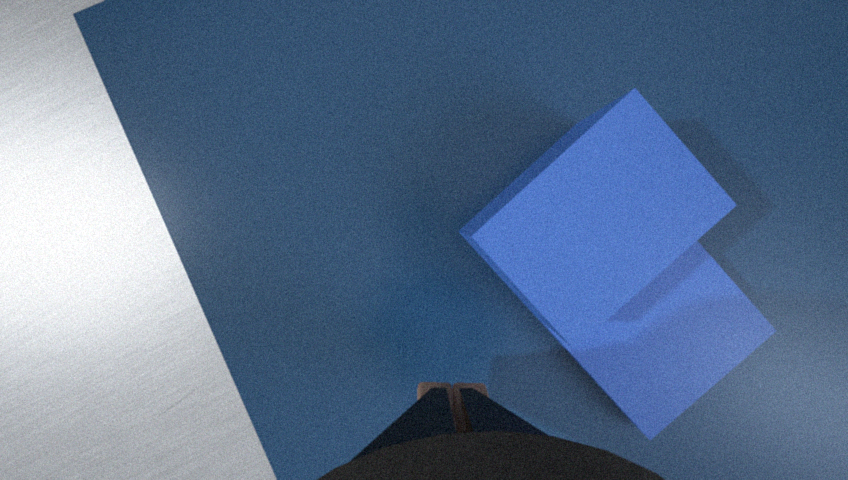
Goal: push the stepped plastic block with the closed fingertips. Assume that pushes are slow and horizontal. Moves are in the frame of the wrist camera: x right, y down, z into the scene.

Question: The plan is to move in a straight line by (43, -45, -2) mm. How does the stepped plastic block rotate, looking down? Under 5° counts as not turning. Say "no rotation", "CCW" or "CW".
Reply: no rotation
